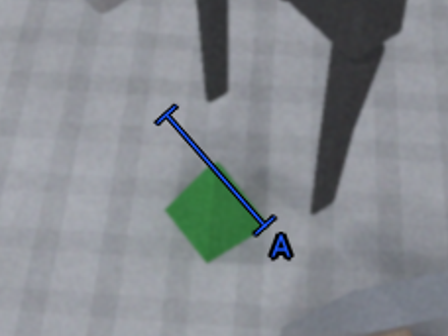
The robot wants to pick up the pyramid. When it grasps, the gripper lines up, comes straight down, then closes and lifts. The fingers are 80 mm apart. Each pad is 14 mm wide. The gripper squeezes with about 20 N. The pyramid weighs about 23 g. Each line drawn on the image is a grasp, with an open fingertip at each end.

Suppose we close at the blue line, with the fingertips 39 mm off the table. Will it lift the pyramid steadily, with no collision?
Yes.
